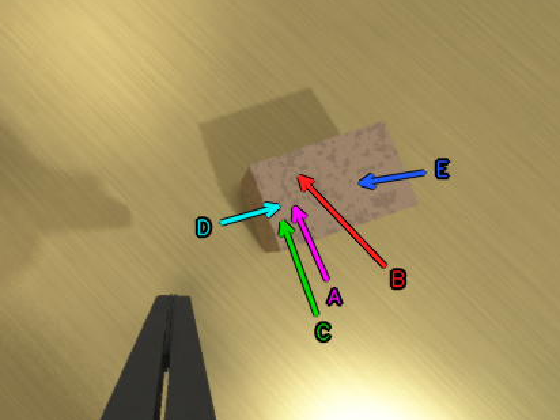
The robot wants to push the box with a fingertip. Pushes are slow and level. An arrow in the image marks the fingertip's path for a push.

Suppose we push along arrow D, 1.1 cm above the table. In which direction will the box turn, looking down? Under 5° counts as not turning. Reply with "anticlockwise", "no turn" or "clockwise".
no turn
